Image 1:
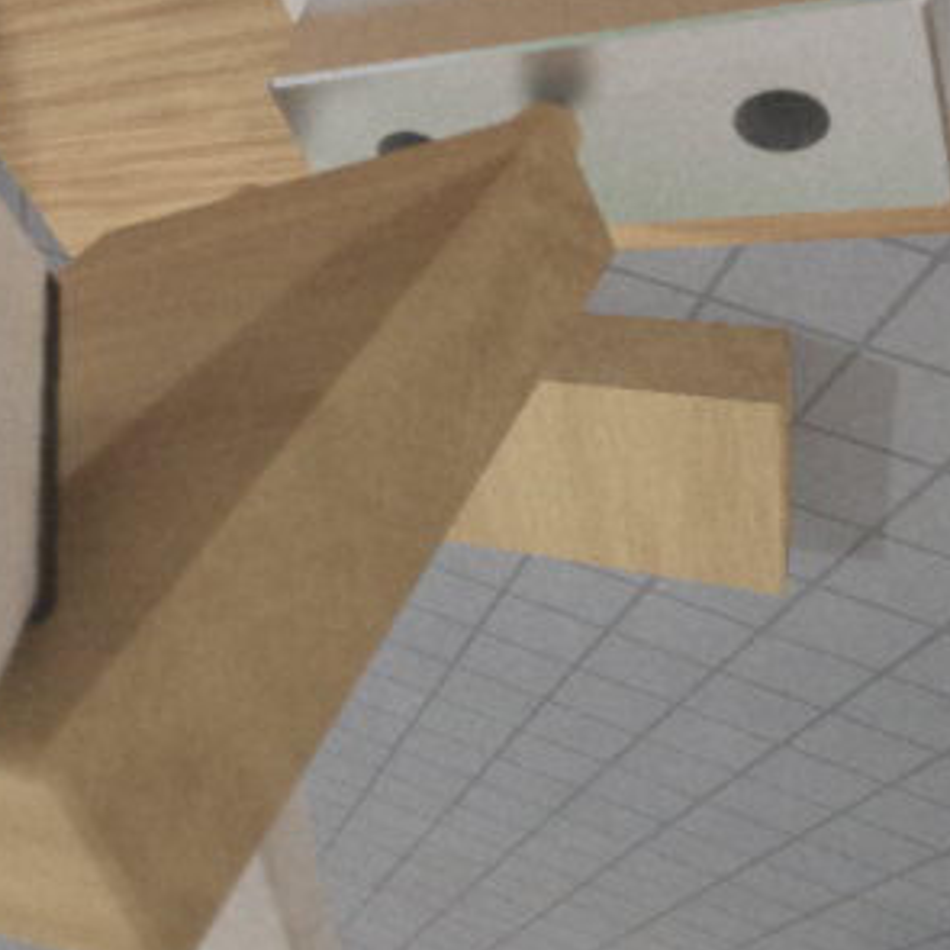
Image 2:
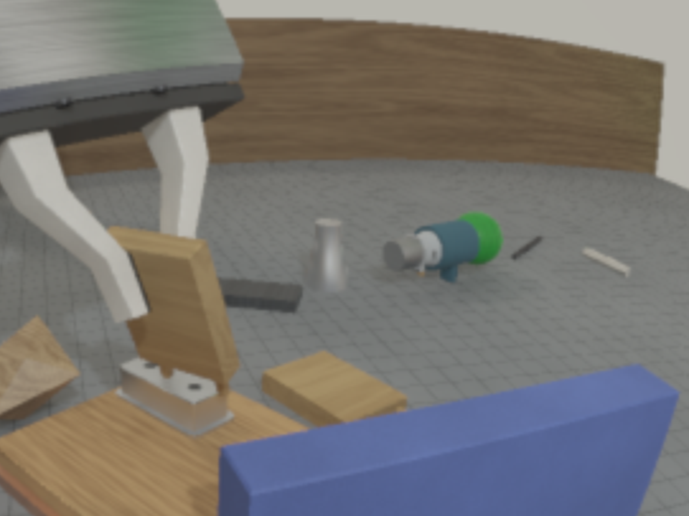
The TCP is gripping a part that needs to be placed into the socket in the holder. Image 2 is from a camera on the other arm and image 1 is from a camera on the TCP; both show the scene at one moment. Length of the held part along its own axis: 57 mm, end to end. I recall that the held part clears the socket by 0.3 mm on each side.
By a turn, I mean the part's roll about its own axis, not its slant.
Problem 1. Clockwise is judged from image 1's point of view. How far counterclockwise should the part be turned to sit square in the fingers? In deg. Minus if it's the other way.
-11.7

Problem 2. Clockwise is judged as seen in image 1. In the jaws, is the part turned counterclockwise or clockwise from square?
counterclockwise
